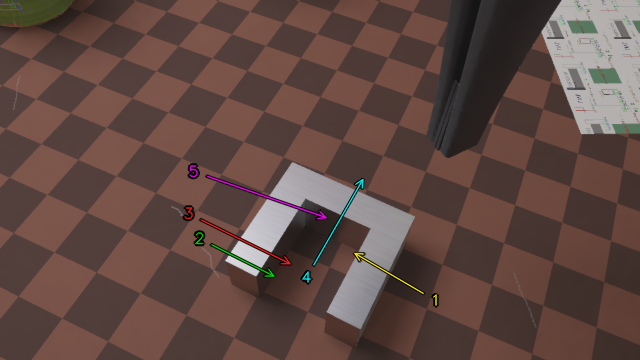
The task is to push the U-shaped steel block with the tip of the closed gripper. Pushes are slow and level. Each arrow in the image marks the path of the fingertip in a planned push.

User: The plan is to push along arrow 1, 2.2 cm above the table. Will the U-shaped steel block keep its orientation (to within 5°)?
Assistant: Yes.
